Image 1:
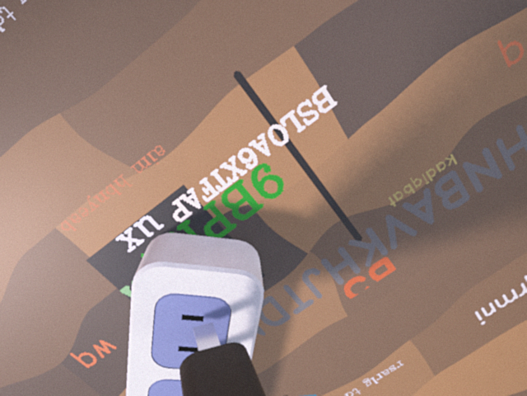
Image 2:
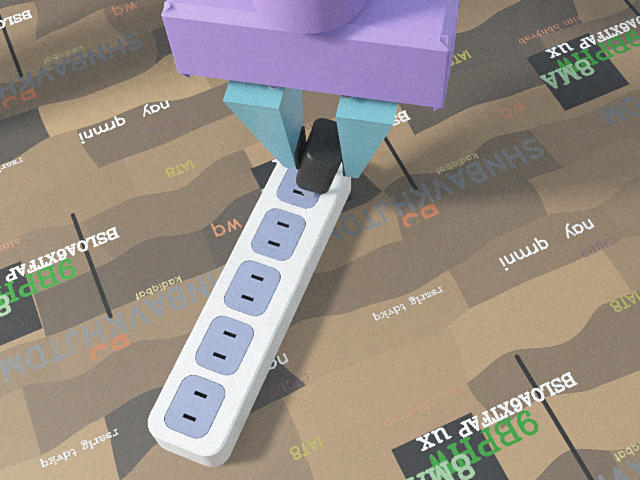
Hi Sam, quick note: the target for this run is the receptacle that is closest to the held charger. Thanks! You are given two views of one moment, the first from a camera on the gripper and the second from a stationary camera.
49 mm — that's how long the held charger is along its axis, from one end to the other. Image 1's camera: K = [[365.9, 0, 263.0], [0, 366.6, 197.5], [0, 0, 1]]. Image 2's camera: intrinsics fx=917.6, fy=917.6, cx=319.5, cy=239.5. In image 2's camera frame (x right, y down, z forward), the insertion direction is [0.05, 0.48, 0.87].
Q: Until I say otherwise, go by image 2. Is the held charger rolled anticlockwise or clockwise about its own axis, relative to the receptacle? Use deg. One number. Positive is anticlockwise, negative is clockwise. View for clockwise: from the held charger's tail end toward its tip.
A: 10
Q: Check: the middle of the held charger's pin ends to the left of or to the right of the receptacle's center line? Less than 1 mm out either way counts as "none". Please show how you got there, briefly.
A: Tip at [310, 184], receptacle at [303, 183]
Gap along the axis ≈ 2.2 mm
Pushed straight in, it lands at [310, 186]
Its miss has a component of 6.8 px to the right
Scale that way ≈ 1.78 px/mm
Offset = 6.8 / 1.78 = 3.8 mm
Answer: Right
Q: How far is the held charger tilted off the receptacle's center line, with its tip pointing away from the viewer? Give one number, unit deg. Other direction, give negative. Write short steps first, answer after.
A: Tip at [310, 184]
30 mm back along its center line: [320, 159]
If it were straight, that would be at [306, 154]
The difference has a component of 5.3 px toward the viewer
At about 1.56 px/mm, that's 5.3 / 1.56 = 3.4 mm
Its tail end leans asin(3.4 / 30) = 7° that way, so its tip points away from the viewer
Answer: 7
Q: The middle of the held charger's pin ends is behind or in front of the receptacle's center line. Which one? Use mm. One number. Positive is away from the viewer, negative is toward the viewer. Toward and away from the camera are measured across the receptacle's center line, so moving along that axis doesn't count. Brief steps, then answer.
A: Image 2: tip at [310, 184], receptacle at [303, 183]
Image 1: tip at [204, 341], receptacle at [190, 333]
Let g be the gap along the axis, d the offset away from image 2's camera, and s the offset to the right in image 2
s ≈ 3.8 mm
In image 2 it looks -1.2 mm out along the axis: 0.54 g + 0.84 d - 0.01 s = -1.2
In image 1 it looks 1.8 mm out along the axis: 0.66 g - 0.66 d - 0.37 s = 1.8
Solving: g = 2.1 mm, d = -2.7 mm
Answer: -2.7
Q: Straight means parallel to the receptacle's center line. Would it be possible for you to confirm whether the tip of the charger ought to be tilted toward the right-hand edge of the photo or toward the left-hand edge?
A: It ought to be tilted toward the right-hand edge.
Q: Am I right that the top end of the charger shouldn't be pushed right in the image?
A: Yes
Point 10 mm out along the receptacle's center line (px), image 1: [187, 357]
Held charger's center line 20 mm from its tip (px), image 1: [218, 392]
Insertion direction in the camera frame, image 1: [-0.08, -0.35, 0.93]
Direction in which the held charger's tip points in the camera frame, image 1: [-0.34, -0.36, 0.87]
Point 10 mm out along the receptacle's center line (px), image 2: [301, 173]
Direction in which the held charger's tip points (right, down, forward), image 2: [-0.20, 0.40, 0.90]
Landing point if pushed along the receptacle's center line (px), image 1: [204, 336]
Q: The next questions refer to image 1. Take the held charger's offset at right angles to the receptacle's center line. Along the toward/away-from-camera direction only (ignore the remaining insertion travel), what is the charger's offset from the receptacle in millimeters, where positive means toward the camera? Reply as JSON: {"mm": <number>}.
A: {"mm": -0.7}
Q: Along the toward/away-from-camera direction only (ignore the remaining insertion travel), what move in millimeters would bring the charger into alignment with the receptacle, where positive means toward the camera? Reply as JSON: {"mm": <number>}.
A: {"mm": 0.7}
